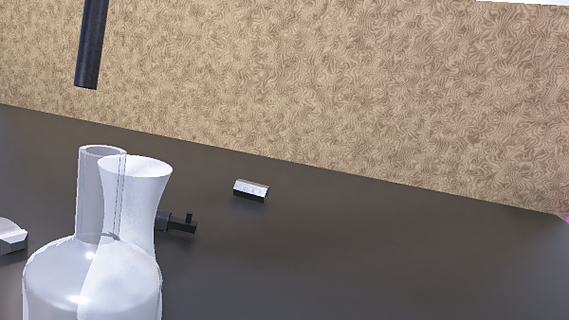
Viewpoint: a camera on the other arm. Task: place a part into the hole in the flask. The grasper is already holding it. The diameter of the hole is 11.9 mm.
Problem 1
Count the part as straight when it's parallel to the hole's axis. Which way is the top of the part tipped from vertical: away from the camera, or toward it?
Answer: away
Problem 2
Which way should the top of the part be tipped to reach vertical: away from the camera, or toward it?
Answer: toward
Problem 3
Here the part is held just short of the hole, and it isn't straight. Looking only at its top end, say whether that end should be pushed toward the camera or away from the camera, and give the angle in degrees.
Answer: Toward the camera, 9°
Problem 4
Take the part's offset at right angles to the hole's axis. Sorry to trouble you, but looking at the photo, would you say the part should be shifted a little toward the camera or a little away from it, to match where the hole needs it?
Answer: toward
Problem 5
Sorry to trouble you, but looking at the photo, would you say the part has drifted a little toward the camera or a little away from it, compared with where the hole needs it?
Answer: away
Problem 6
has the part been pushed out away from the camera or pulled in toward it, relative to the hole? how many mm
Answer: pushed out away from the camera, 7.1 mm
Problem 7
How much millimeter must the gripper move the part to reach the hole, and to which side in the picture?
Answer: 7.2 mm to the right
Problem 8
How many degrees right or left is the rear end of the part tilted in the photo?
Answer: 5° right.
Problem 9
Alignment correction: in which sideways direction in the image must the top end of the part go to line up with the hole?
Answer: Left
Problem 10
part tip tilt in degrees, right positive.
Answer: -5
